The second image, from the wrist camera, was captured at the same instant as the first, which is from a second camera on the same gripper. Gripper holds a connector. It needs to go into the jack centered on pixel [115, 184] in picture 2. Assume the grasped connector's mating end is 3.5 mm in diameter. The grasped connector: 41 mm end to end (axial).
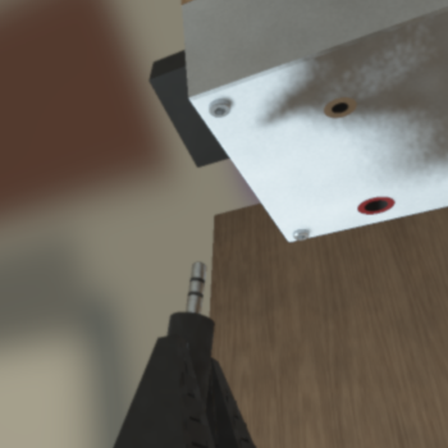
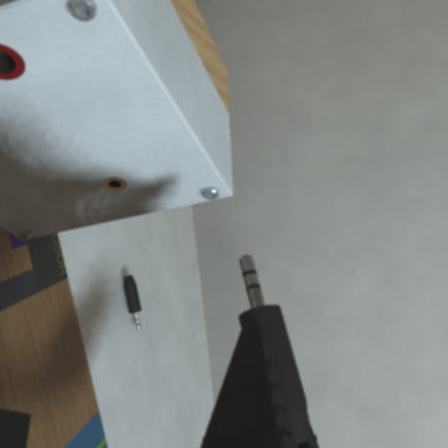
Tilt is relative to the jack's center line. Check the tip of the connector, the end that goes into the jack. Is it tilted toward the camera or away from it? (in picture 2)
Toward the camera
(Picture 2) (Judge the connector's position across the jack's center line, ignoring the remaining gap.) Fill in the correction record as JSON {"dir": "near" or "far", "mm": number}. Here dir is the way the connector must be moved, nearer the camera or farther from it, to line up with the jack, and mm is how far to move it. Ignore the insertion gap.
{"dir": "far", "mm": 17}
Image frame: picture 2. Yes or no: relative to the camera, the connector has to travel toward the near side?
No
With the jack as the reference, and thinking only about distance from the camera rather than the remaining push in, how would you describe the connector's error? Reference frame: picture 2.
Closer to the camera than the target
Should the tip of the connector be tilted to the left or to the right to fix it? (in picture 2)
The tip should be tilted to the right.
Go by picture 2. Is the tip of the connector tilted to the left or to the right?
The tip is tilted to the left.
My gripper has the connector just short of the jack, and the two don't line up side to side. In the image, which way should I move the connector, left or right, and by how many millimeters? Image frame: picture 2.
Left, 35 mm
